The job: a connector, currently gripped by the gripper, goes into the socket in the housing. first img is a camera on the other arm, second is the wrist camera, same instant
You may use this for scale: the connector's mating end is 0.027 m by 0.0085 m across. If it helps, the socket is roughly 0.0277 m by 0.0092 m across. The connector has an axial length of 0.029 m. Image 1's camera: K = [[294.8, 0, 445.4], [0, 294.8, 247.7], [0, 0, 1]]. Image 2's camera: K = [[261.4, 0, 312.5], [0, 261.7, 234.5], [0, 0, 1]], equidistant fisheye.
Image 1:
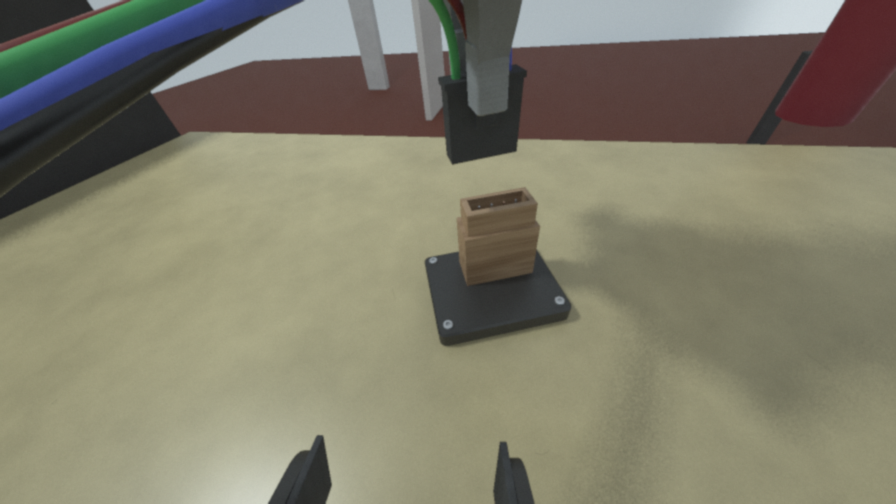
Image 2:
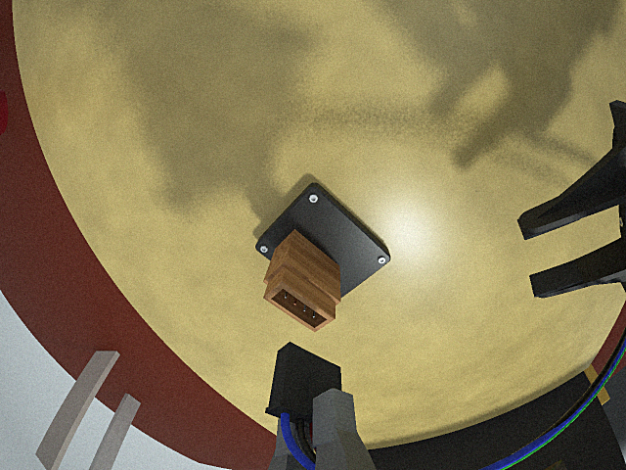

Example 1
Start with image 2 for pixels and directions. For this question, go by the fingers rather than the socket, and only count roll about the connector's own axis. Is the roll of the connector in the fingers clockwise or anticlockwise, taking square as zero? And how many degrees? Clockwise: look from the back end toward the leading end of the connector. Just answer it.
0 degrees
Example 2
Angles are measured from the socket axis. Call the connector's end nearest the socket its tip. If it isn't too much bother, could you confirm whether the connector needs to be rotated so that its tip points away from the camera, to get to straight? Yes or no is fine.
No
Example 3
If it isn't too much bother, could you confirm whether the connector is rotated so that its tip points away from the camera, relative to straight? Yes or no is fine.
Yes
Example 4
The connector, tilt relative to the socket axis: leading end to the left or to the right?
left
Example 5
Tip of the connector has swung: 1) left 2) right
1
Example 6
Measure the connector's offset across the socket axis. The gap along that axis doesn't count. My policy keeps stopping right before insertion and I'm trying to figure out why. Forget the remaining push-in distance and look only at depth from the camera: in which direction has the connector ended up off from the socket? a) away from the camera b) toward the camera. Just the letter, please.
a
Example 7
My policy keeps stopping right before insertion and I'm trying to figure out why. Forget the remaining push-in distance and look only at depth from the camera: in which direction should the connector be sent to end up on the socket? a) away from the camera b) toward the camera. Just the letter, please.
b
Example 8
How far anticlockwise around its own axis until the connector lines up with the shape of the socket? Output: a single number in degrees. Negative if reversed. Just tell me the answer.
-3
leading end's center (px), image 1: [481, 153]
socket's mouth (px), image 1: [497, 200]
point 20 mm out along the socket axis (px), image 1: [499, 160]
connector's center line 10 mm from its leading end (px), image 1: [481, 129]
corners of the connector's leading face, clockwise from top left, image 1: [446, 155], [508, 143], [516, 152], [452, 165]
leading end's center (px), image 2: [310, 359]
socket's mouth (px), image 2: [299, 309]
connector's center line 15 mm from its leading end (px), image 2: [308, 389]
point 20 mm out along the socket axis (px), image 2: [294, 342]
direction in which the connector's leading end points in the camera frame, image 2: [0.03, -0.44, 0.90]
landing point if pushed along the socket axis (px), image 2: [314, 317]
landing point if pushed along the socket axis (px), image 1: [481, 204]
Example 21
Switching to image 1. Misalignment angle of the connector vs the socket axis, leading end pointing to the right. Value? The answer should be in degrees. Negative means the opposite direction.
-1
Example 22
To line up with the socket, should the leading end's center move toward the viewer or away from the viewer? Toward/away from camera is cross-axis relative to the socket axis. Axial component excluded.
away
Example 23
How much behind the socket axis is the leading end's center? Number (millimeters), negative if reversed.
-4
